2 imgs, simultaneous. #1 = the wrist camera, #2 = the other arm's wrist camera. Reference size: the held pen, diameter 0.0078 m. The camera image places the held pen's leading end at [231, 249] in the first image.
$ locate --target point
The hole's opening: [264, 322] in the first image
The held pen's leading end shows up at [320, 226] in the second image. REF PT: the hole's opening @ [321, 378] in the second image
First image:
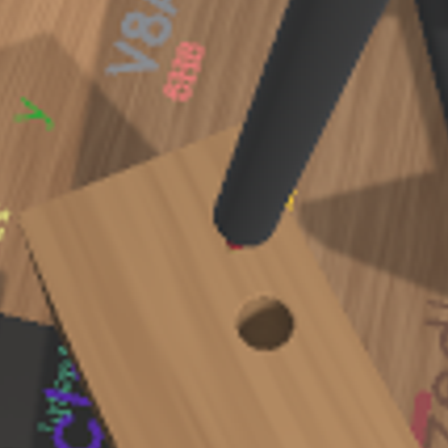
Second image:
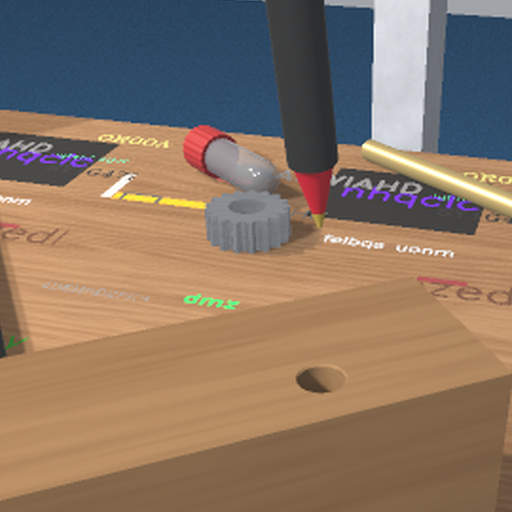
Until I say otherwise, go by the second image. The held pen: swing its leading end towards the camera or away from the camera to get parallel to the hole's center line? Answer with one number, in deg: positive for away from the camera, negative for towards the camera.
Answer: -8
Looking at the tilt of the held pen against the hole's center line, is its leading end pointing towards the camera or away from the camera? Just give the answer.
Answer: Away
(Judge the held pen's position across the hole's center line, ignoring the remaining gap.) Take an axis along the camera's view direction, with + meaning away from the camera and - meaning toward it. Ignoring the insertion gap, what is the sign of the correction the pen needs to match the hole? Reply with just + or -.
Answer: -
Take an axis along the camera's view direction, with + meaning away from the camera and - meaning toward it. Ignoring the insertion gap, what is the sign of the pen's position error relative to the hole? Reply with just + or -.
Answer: +
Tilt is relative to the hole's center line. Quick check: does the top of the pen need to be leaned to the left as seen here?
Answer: No.
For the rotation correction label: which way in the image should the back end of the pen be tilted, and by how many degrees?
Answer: Right, 5°
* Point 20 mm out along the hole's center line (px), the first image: [266, 266]
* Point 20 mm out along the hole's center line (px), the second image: [320, 272]
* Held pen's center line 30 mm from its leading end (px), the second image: [298, 37]
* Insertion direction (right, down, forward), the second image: [-0.01, 0.82, 0.58]
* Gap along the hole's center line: 25.9 mm
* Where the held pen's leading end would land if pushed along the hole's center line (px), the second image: [321, 363]
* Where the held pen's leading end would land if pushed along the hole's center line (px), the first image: [233, 323]
